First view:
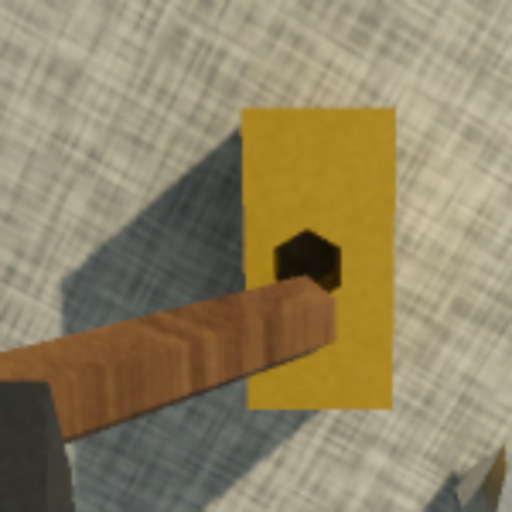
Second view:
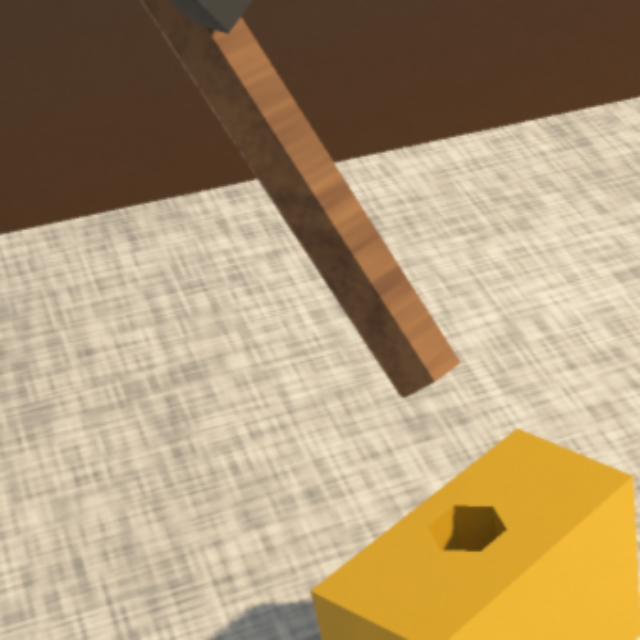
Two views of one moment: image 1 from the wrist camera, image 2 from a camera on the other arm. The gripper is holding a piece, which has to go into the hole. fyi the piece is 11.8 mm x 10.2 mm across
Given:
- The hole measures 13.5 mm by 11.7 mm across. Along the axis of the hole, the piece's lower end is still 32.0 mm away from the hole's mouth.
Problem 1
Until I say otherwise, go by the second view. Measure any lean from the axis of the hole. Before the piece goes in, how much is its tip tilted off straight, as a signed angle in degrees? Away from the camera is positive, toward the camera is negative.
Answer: -24.5°
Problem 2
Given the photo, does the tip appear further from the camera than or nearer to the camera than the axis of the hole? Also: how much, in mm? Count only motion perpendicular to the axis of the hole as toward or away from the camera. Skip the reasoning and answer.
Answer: nearer, 2 mm
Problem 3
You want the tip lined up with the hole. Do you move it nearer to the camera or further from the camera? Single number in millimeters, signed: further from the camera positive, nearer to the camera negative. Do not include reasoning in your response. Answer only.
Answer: 2
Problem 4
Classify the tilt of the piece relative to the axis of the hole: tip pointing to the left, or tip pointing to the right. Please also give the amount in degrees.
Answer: right, 24.1°
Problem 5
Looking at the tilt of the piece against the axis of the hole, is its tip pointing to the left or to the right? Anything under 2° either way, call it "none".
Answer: right
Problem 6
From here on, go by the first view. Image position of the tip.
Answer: (305, 316)
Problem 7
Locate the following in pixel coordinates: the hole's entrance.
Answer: (307, 267)
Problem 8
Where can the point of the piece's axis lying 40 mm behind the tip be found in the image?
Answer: (106, 378)
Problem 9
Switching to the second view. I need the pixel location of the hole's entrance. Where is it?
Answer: (467, 528)
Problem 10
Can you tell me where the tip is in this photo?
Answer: (429, 378)
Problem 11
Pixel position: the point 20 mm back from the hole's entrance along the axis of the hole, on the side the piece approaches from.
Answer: (453, 432)
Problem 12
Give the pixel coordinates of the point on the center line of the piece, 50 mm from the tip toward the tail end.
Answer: (239, 83)
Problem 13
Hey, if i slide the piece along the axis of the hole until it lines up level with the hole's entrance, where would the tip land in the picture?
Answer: (453, 537)
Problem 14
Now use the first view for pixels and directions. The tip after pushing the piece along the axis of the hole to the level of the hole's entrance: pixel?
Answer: (306, 285)
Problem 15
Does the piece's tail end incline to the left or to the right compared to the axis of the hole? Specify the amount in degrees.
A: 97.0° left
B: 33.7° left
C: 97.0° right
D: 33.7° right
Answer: B
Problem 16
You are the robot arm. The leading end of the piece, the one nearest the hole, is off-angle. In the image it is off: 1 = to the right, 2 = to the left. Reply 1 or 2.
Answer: 1
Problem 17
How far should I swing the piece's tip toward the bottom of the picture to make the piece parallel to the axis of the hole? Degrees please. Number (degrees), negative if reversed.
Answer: 1.9
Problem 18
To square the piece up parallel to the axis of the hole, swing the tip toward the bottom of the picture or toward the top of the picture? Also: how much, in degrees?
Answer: down, 1.9°
